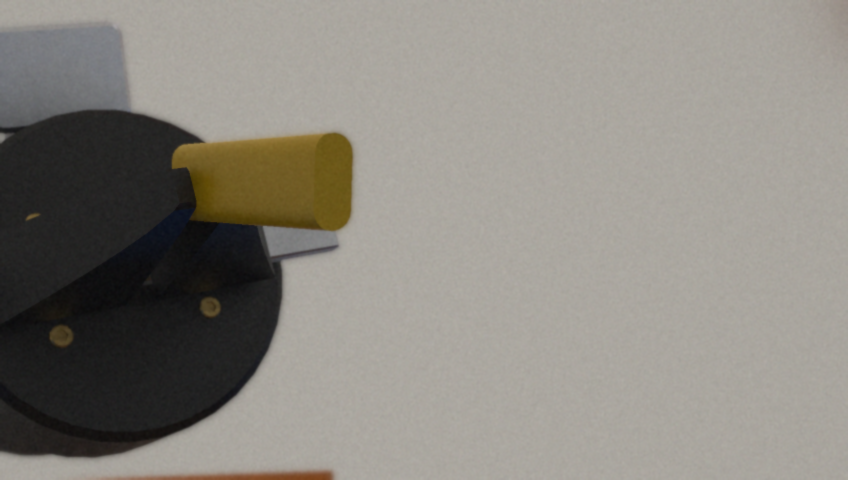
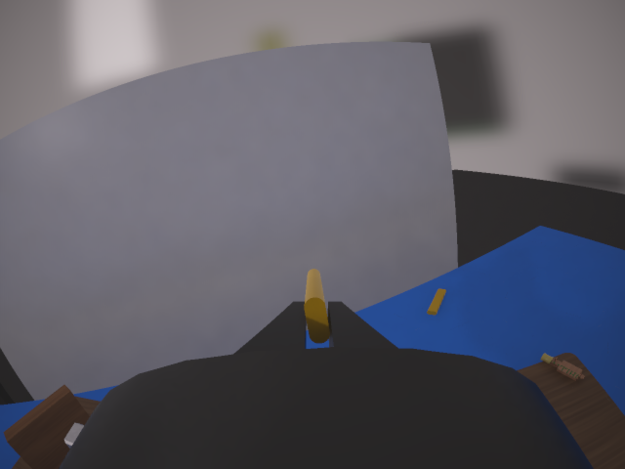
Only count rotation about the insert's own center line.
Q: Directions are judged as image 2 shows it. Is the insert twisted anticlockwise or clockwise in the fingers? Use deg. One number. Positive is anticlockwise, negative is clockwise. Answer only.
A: 9
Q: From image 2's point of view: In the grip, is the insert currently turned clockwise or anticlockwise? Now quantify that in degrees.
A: anticlockwise, 9°
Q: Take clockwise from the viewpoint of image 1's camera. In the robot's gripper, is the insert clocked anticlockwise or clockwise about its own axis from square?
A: clockwise
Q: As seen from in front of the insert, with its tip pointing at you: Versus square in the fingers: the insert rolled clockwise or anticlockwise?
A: clockwise
